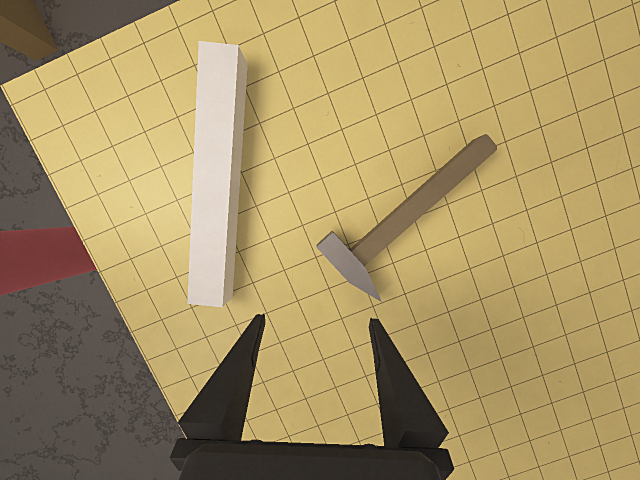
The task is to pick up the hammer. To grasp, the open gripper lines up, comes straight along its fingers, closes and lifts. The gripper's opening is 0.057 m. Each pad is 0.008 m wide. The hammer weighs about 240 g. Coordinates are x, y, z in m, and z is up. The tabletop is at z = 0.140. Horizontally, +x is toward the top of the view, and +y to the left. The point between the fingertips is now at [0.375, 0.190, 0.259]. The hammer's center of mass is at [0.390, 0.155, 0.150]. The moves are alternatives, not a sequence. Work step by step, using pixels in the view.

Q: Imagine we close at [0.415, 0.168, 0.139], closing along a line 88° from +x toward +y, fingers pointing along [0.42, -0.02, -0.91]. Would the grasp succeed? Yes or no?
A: Open fingertips: [312, 228] and [369, 230]
Their height above the table: -0.001 m
Way in: a finger hits the hammer at [372, 244].
Answer: No

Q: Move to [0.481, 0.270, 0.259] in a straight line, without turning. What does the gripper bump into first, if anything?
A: Path of the gripper's tip: [317, 320] to [156, 117]
Height above the table: 0.119 m to 0.119 m
Nothing is in the way.
Answer: Nothing

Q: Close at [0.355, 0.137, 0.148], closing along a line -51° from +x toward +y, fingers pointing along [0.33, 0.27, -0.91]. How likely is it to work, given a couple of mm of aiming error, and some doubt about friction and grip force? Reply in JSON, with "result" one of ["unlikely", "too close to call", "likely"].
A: Open fingertips: [350, 308] and [395, 273]
Their height above the table: 0.008 m
Way in: clear.
The fingers overlap it by 0.015 m from their tips.
Width at the pads: 0.007 m
Once gripped, the pads press on it about 15° from head-on.
Weight: about 240 g
Center of mass: [355, 256]
The pads can hold that.
Answer: {"result": "likely"}
